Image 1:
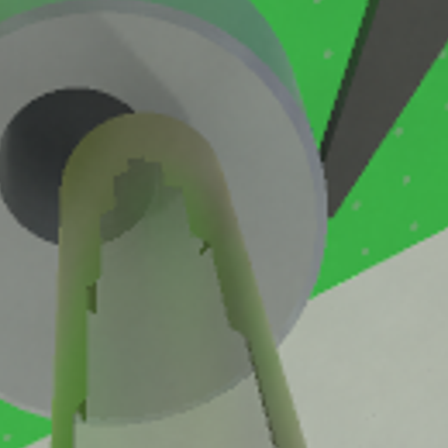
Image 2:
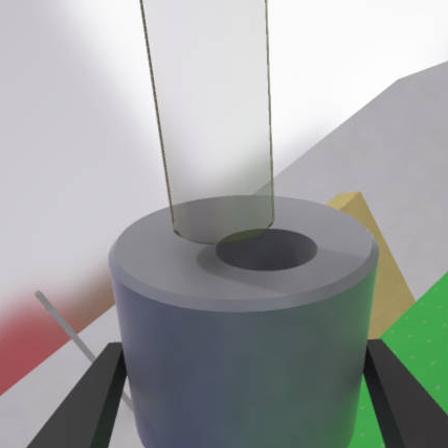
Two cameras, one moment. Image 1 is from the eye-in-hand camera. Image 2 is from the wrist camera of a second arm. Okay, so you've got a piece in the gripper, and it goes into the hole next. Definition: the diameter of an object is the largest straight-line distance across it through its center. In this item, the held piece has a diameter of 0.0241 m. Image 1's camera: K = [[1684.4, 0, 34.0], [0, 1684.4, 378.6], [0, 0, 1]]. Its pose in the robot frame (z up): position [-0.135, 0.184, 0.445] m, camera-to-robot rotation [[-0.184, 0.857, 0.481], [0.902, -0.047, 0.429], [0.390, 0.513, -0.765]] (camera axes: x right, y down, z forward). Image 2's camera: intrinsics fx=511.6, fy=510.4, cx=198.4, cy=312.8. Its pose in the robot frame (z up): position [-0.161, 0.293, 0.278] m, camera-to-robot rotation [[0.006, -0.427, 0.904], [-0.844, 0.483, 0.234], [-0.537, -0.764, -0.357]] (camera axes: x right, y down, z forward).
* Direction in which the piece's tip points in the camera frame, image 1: [0.03, -0.37, 0.93]
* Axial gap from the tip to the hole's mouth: 7 mm
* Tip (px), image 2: [223, 224]
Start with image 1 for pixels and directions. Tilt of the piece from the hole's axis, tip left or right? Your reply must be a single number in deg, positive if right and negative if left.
-3
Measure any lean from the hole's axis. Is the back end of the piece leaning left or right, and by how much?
Right, 3°
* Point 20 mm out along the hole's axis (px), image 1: [69, 205]
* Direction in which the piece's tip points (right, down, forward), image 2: [0.11, 0.84, 0.53]
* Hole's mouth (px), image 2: [265, 248]
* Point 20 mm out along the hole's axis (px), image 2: [266, 166]
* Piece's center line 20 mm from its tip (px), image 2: [215, 138]
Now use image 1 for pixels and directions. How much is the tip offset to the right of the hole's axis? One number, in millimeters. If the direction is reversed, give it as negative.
10
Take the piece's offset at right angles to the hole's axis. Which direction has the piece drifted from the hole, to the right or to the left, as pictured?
It has drifted to the right.
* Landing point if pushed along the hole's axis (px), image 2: [224, 251]
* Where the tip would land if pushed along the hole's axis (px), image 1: [143, 179]
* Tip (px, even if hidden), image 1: [142, 191]
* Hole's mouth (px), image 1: [77, 168]
